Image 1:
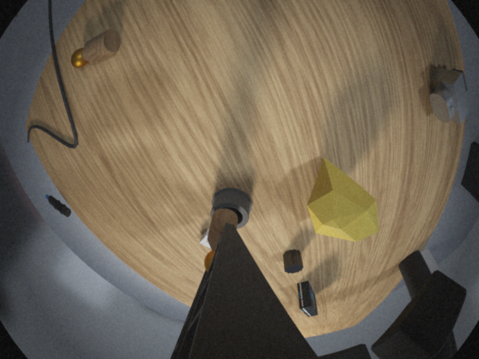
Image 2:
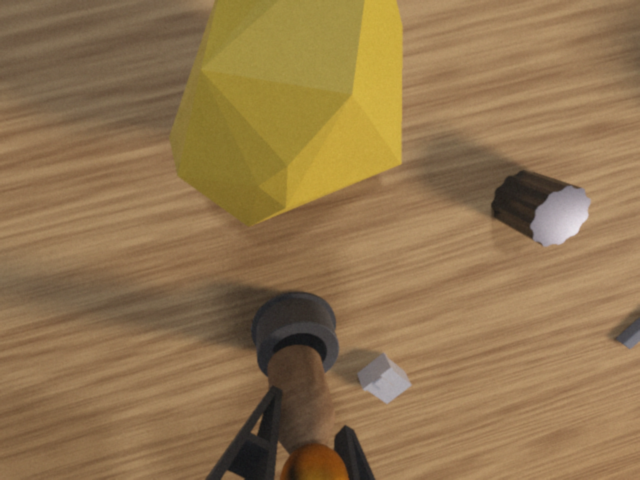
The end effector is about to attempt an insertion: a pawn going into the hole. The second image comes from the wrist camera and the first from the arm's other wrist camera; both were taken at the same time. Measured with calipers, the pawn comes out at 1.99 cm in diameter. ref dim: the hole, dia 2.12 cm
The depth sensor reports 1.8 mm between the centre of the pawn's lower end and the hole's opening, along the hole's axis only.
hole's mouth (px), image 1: (229, 217)
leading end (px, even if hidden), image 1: (225, 217)
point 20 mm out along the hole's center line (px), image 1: (226, 236)
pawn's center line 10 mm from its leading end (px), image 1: (223, 226)
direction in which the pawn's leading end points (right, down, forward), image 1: [0.04, -0.54, 0.84]
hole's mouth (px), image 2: (299, 355)
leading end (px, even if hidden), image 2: (294, 365)
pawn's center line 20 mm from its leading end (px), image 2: (302, 412)
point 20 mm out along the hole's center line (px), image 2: (307, 401)
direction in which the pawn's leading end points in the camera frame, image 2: [-0.19, -0.40, 0.90]
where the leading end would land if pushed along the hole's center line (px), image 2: (294, 361)
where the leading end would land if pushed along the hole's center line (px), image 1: (225, 215)
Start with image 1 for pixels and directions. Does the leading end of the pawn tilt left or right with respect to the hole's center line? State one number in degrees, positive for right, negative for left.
-2
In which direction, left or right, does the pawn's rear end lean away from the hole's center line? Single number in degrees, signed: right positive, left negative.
+2
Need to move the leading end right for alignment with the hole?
yes
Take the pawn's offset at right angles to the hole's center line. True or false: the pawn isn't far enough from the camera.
True
